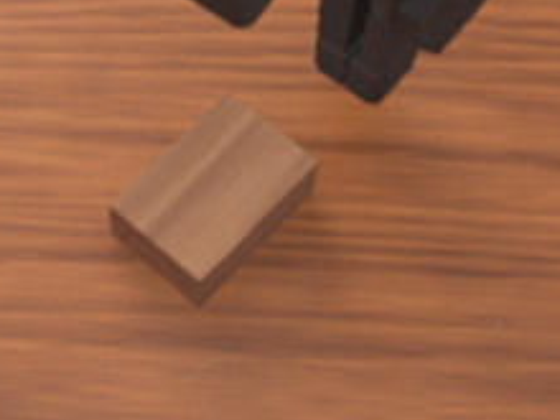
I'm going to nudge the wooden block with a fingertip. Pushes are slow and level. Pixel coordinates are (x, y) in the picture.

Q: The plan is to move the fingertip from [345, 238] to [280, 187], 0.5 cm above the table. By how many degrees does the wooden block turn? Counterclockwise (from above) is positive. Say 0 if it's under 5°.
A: 27

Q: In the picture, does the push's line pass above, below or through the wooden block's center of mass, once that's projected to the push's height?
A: Above it

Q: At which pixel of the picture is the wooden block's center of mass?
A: [214, 198]

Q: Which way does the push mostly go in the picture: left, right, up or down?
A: left
